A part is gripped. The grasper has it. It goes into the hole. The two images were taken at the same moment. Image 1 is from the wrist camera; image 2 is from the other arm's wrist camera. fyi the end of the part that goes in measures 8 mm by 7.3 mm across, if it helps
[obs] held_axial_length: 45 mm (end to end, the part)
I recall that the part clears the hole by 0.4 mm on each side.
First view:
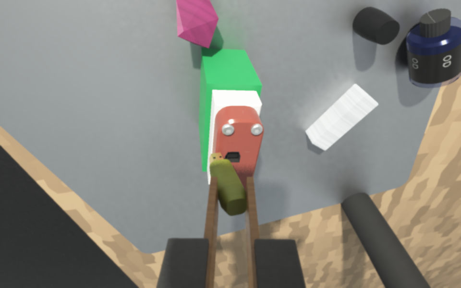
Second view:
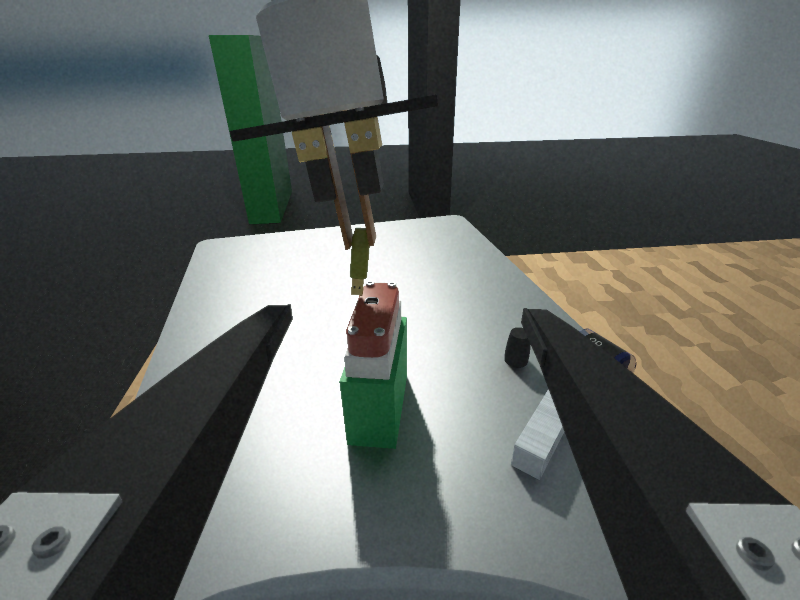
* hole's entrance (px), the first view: (232, 157)
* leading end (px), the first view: (215, 158)
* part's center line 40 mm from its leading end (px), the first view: (233, 200)
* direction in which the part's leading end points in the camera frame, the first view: [-0.25, -0.42, 0.88]
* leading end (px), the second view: (357, 294)
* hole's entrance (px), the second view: (371, 300)
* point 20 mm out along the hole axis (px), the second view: (370, 274)
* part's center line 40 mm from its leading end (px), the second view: (361, 236)
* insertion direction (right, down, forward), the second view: [0.01, 0.85, 0.53]
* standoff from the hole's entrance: 3 mm
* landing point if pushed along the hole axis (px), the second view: (357, 297)
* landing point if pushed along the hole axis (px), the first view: (215, 154)

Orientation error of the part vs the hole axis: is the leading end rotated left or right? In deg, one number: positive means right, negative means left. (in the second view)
-8.2

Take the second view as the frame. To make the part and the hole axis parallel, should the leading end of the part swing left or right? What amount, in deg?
right, 8.2°

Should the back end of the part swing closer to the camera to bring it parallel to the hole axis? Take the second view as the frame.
yes

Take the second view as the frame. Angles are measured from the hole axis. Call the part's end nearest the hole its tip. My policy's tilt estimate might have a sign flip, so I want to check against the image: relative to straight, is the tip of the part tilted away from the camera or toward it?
The tip is tilted toward the camera.

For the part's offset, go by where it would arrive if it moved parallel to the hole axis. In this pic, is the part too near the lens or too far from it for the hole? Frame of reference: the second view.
Too far

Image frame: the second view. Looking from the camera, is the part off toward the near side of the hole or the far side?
Far side

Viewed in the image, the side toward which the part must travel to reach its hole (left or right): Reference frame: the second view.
Right

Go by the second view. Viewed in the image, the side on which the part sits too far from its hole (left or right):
Left

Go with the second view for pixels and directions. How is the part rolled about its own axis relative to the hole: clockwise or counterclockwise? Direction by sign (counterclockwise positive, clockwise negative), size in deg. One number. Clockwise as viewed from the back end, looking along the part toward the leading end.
5.5

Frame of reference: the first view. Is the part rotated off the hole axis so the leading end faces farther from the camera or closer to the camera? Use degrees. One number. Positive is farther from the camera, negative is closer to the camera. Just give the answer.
14.3

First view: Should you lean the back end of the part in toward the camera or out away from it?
away
